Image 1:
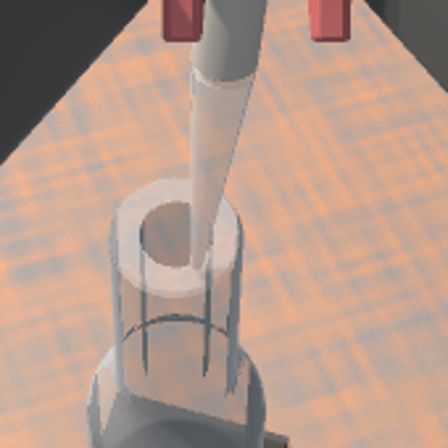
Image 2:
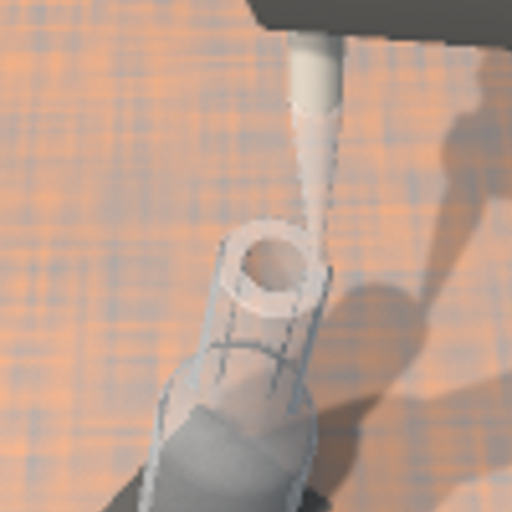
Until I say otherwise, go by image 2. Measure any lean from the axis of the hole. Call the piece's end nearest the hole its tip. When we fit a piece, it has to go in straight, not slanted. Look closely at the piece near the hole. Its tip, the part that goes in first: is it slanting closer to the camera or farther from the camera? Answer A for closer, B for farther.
A
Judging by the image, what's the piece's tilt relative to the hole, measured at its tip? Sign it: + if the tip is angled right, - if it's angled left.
10°
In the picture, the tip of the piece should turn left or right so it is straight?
left
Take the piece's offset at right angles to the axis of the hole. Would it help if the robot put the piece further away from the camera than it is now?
No
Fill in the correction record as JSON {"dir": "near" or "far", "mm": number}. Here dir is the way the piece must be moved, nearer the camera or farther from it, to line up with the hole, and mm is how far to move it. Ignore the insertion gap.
{"dir": "near", "mm": 1}
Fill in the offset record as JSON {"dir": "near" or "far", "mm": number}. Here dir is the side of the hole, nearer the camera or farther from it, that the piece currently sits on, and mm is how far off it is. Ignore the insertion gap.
{"dir": "far", "mm": 1}
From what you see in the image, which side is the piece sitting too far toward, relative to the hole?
The right
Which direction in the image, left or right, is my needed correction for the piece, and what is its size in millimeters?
Left, 4 mm
